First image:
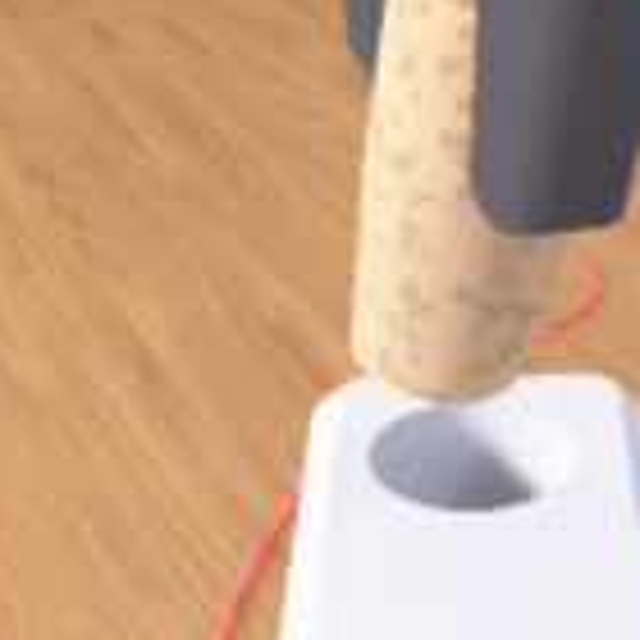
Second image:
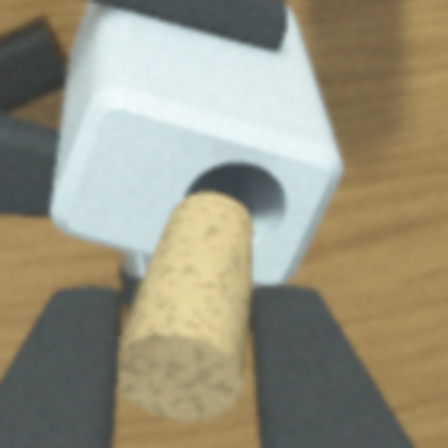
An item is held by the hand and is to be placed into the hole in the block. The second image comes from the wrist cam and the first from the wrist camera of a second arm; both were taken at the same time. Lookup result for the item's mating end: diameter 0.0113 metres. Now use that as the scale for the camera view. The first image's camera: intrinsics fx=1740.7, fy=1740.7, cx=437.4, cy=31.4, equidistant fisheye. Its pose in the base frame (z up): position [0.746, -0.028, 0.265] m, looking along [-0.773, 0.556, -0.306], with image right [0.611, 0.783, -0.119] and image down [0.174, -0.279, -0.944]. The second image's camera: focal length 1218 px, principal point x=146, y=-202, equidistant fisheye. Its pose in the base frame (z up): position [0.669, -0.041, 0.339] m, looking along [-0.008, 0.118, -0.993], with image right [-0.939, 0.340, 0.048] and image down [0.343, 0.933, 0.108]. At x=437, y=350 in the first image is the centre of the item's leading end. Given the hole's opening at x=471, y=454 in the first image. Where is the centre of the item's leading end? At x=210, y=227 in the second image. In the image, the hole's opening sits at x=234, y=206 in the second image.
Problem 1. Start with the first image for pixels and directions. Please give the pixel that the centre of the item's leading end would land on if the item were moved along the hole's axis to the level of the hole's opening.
x=439, y=493
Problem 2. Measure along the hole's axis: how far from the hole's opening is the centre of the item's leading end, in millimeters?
9.2 mm
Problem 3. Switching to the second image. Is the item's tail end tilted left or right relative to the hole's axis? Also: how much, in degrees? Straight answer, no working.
Left, 12 deg
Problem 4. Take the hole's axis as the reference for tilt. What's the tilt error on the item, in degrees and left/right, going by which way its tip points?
12° right
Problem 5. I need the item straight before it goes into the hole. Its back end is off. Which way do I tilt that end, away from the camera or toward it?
Toward the camera.
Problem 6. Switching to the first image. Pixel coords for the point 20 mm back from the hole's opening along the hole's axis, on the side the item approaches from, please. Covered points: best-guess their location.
x=467, y=135
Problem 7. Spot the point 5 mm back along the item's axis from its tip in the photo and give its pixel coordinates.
x=453, y=274
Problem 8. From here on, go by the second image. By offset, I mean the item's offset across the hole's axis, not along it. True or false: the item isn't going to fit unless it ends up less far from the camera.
False
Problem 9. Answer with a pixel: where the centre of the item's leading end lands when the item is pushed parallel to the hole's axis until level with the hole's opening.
x=206, y=184
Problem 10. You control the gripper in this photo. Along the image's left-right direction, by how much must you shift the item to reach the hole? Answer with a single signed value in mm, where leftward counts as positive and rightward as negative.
-2.9 mm
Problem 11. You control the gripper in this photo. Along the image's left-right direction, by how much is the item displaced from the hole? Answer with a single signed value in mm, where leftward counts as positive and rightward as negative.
+2.9 mm
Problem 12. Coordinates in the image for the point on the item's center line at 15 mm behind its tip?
x=189, y=322
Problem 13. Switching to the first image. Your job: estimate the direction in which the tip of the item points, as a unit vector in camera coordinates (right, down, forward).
[-0.17, 0.88, 0.43]
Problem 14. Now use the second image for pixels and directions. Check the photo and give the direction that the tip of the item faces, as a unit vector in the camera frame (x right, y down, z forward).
[0.18, -0.33, 0.93]
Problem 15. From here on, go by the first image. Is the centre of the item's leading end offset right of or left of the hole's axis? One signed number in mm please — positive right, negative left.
-1.8
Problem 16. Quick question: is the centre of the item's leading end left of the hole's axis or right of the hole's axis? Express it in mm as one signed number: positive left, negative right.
1.8
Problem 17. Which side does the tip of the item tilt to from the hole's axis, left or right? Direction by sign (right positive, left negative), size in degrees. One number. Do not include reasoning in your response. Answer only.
-11
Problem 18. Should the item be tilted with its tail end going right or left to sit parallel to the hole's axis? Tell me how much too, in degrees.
Left, 11 deg
